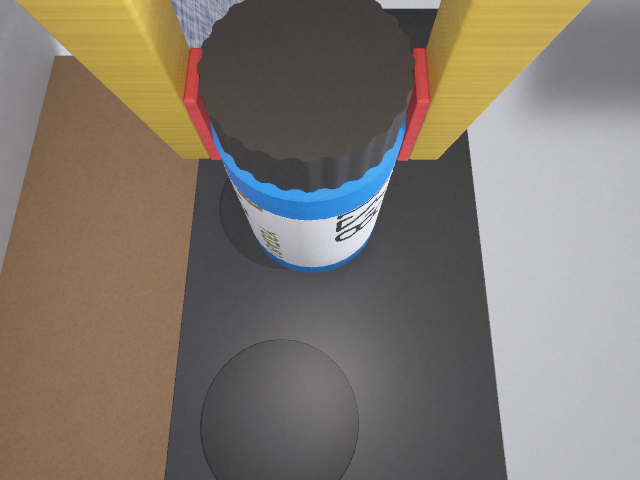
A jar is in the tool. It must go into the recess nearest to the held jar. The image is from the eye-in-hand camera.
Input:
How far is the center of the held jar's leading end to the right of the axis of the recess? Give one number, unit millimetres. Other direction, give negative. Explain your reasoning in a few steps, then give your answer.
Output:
Leading end at (313, 215), recess at (286, 203)
Gap along the axis ≈ 2.8 mm
Pushed straight in, it lands at (313, 218)
Its miss has a component of 24.3 px to the right
Scale that way ≈ 2.96 px/mm
Offset = 24.3 / 2.96 = 8.2 mm
So: 8.2
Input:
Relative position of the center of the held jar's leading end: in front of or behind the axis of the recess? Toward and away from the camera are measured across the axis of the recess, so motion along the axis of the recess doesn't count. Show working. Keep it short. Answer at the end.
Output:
Leading end at (313, 215), recess at (286, 203)
Gap along the axis ≈ 2.8 mm
Pushed straight in, it lands at (313, 218)
Its miss has a component of 17.5 px toward the viewer
Scale that way ≈ 2.75 px/mm
Offset = 17.5 / 2.75 = 6.4 mm
So: in front
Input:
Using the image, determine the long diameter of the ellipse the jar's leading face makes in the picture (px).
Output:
109
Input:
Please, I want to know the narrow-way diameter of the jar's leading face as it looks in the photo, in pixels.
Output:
101
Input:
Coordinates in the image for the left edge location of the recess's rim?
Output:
(219, 211)
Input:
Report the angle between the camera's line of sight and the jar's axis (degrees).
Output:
21
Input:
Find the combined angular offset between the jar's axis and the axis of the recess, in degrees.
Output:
0
